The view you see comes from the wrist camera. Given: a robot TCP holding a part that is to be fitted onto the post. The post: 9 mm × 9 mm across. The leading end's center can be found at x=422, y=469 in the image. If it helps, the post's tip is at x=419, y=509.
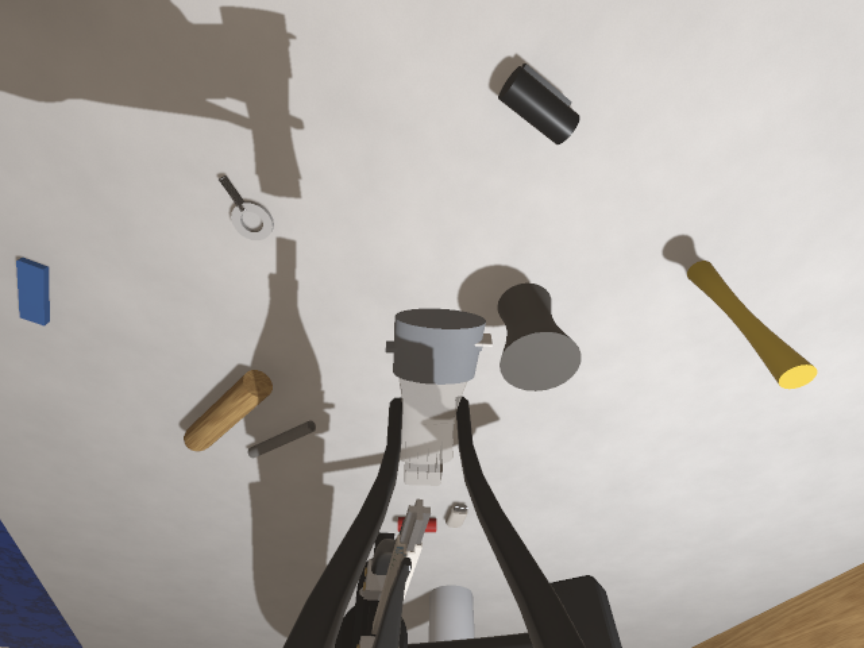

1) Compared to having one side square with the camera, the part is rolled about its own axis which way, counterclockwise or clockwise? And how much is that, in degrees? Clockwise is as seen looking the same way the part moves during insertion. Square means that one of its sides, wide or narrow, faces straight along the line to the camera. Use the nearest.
Counterclockwise, 6°
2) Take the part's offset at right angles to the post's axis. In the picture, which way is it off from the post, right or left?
left
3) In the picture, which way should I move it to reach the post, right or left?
right
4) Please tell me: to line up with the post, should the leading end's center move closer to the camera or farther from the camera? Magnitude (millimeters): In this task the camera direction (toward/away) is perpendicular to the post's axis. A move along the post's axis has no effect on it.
Closer, 0.8 mm
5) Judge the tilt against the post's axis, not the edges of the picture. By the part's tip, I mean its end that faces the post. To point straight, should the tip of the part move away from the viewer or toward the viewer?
toward
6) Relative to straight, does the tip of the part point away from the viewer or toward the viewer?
away
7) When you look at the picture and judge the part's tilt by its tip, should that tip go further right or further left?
The tip should go further left.
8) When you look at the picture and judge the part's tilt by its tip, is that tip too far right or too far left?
The tip is too far right.
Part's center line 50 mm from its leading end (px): x=433, y=377
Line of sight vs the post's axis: 32°
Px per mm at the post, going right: 2.5
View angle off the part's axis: 31°
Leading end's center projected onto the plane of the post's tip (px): x=411, y=504
